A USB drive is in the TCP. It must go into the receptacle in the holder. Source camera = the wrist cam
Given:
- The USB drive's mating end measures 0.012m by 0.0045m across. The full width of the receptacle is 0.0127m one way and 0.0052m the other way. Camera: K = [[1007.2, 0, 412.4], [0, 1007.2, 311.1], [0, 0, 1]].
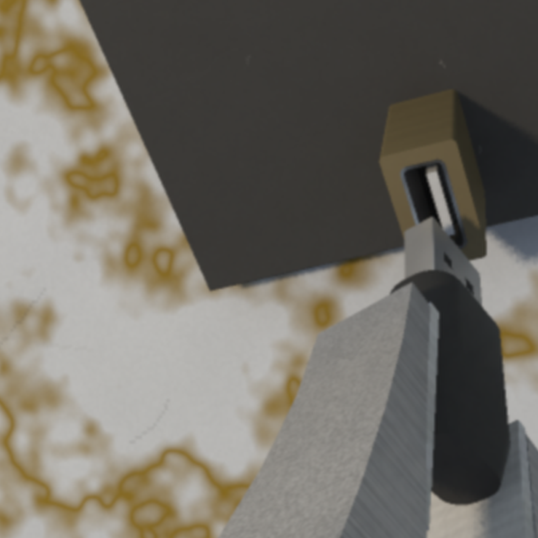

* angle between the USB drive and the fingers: 11.8 degrees
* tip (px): (443, 252)

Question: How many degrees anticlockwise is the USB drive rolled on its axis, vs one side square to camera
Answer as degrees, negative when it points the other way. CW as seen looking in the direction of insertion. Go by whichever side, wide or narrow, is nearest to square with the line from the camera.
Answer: 30.9

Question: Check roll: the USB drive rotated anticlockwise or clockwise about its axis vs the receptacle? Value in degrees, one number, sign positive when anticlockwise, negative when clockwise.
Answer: 17.5
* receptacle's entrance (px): (434, 208)
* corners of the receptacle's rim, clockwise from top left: (402, 170), (440, 161), (465, 244), (428, 253)
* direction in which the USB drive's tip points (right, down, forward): [0.00, -0.69, 0.73]

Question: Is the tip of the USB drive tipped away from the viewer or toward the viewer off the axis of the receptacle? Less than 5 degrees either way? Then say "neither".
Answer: toward

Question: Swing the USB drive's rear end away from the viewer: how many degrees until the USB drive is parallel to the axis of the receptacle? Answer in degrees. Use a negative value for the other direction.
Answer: -11.4

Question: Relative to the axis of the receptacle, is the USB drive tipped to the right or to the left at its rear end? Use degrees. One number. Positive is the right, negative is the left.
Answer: 3.0

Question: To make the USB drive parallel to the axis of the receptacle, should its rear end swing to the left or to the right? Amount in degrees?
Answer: left, 3.0 degrees

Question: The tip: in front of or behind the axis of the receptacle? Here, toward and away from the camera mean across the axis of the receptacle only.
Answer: behind

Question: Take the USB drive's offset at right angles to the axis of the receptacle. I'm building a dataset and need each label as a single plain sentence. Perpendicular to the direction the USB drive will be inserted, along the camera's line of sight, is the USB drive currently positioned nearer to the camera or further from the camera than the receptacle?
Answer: It is positioned further from the camera.
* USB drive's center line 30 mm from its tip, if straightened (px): (437, 385)
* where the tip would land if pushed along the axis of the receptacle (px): (443, 237)
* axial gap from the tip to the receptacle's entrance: 4 mm
